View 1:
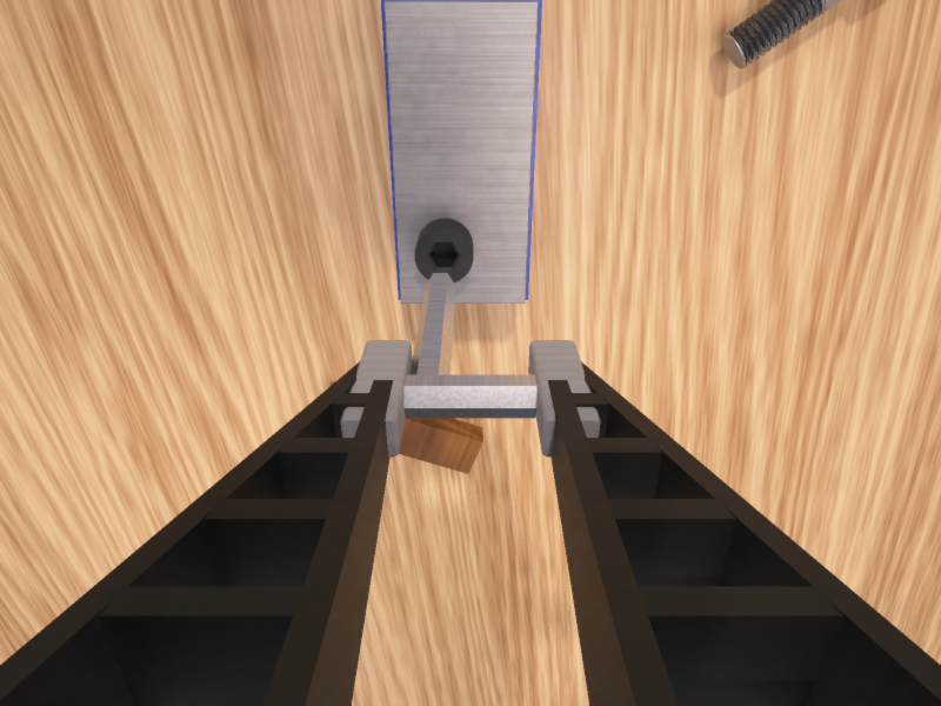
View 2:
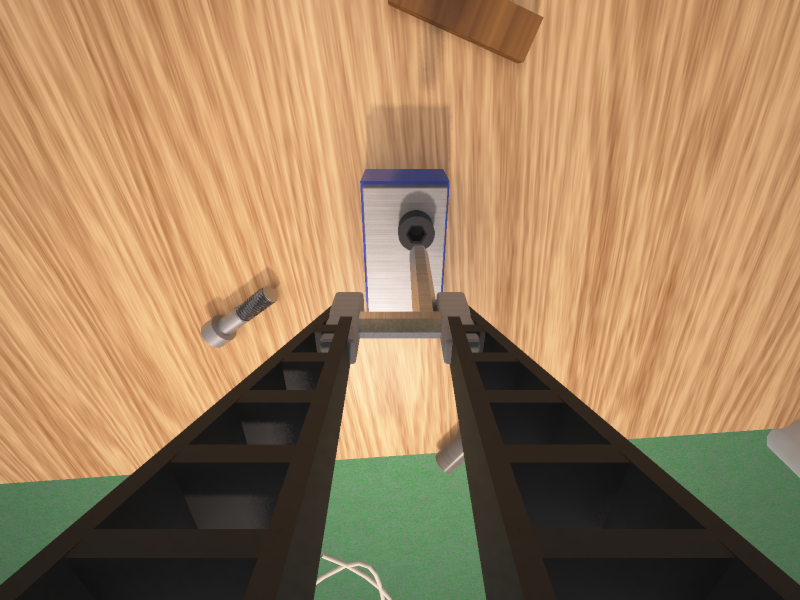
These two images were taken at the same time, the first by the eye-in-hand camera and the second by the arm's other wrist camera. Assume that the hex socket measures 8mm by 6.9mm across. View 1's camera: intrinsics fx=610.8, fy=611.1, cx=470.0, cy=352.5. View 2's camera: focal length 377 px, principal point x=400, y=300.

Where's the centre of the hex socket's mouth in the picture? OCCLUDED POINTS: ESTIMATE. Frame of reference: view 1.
x=443, y=256
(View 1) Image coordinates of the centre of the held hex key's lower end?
x=440, y=284
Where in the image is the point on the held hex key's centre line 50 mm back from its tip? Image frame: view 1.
x=428, y=385
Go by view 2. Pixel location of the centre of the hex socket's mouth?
x=416, y=234
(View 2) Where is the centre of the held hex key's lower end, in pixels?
x=418, y=252
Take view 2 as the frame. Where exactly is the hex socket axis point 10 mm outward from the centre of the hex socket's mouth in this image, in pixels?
x=417, y=242
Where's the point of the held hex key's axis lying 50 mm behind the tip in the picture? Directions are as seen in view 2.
x=425, y=317
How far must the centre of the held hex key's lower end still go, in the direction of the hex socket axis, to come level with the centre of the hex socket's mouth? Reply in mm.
22.1 mm
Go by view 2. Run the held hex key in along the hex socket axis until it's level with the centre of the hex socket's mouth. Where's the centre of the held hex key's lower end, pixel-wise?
x=416, y=234
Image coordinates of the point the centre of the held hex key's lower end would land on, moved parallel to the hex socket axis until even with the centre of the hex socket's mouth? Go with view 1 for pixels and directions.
x=444, y=256
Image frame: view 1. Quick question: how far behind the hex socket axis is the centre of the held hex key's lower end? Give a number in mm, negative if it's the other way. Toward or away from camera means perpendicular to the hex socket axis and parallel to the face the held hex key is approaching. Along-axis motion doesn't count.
0.0
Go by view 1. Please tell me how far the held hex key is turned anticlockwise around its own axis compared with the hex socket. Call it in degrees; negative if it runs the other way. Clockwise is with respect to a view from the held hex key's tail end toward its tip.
0
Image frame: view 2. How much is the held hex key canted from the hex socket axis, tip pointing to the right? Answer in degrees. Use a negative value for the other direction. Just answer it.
0
